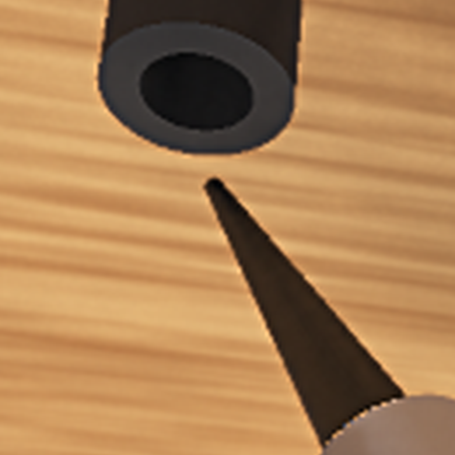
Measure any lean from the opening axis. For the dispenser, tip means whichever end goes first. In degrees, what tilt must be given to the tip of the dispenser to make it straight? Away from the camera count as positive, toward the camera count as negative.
-18°
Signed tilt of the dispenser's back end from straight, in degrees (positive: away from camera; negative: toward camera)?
-18°
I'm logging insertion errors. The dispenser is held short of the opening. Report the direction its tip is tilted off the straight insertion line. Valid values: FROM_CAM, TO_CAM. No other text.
FROM_CAM
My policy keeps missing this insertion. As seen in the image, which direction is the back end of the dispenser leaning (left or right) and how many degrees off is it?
Right, 25 degrees
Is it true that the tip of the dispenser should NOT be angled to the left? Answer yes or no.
yes
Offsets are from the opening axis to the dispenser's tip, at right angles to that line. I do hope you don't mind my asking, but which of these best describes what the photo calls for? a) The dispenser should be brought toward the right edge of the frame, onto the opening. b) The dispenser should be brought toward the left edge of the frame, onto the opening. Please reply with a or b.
b
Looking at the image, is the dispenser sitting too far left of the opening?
No
